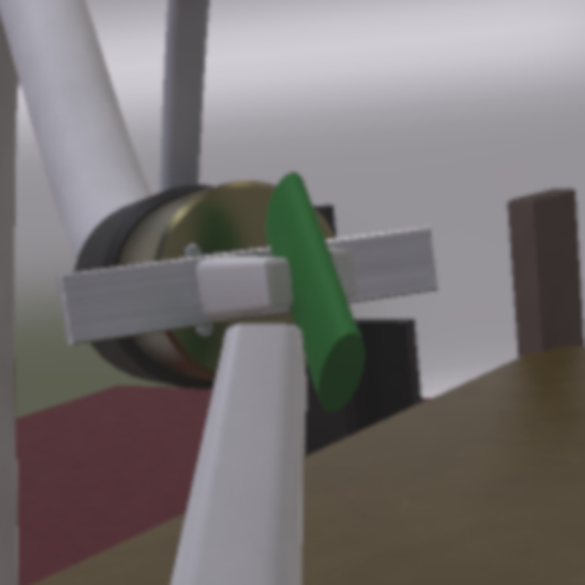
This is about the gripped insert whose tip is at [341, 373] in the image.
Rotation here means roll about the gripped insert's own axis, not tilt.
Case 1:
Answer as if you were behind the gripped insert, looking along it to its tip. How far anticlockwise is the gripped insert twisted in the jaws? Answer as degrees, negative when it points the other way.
0
